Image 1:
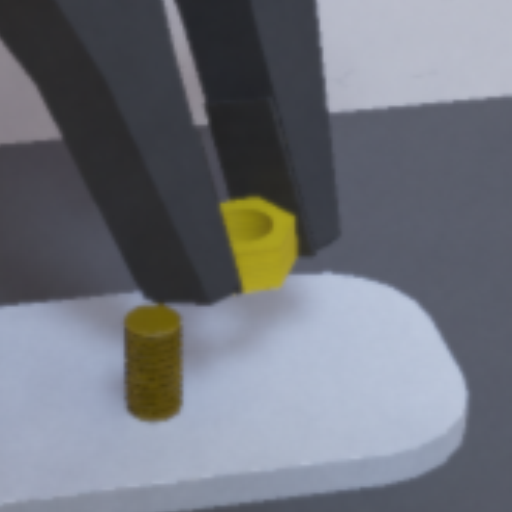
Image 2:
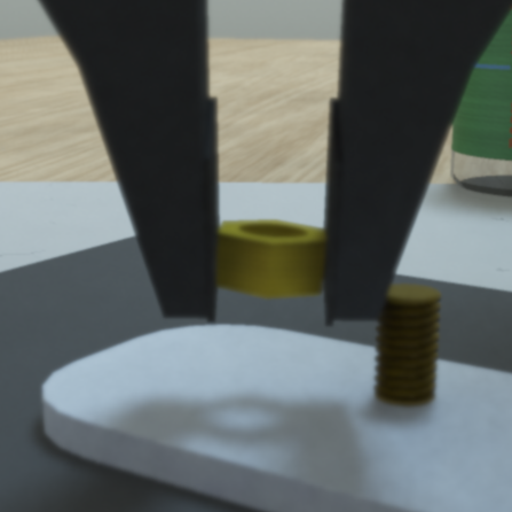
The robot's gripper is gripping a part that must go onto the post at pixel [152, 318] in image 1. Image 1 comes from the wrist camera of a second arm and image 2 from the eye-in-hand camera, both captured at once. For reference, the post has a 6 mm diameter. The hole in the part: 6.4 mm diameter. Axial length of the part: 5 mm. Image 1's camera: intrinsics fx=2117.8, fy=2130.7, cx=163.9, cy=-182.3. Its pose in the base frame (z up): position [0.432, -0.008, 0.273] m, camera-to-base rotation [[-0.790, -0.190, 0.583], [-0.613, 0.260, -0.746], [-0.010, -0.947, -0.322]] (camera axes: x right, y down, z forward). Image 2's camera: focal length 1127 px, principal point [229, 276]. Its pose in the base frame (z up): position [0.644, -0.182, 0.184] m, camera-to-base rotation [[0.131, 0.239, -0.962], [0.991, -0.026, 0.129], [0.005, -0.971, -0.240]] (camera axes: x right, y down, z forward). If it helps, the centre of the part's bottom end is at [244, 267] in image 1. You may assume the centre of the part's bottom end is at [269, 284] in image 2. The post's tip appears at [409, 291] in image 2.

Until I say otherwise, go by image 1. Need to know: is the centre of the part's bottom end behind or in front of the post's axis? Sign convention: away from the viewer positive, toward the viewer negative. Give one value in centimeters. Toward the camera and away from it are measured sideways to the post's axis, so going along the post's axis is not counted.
0.9
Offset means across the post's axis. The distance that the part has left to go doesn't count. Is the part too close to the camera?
No.
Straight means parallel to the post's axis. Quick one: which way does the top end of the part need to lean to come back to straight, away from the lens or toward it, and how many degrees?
Away from the lens, 3°
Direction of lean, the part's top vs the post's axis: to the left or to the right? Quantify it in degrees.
Left, 2°
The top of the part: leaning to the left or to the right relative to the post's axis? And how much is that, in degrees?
Left, 2°
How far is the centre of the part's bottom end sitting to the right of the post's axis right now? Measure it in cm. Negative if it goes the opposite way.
0.9
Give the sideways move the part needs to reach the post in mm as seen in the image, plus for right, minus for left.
-9 mm
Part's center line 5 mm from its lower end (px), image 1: [242, 226]
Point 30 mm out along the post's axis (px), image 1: [149, 42]
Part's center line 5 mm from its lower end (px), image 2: [273, 231]
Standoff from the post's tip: 0.0 cm
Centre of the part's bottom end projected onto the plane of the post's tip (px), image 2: [268, 289]
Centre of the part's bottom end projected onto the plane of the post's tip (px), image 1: [244, 271]
